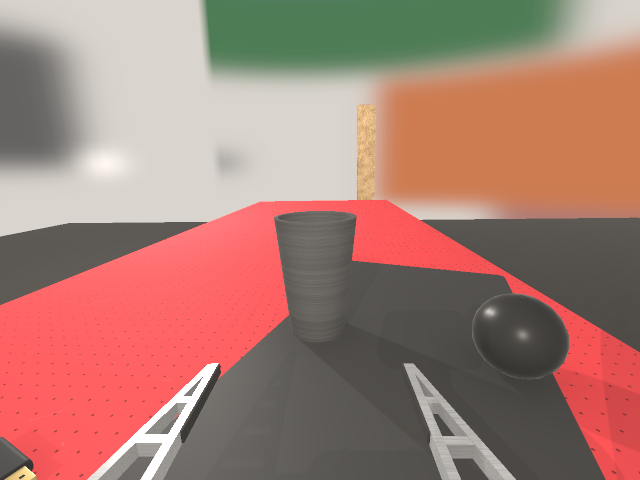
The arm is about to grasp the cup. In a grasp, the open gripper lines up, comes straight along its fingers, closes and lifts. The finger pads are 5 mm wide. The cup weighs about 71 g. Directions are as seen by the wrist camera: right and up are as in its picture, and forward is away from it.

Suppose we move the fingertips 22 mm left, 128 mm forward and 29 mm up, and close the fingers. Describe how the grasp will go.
A finger hits the cup on the way in.
